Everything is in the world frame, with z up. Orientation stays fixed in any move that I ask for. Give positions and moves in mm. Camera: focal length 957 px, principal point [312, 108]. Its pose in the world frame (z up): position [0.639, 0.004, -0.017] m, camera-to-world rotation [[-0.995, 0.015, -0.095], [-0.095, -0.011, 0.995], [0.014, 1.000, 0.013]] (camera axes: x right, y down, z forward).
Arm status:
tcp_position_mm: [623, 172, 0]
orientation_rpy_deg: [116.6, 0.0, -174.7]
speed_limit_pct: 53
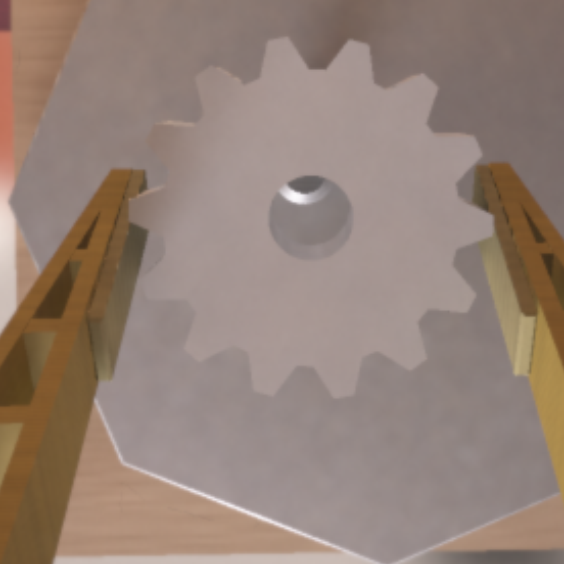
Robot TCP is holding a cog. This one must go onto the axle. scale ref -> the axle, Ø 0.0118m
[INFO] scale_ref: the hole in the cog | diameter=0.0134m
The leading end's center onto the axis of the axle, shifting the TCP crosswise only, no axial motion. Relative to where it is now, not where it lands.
[1, 0, -5]

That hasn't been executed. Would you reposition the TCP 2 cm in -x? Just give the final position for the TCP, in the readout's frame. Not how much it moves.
[603, 172, 0]
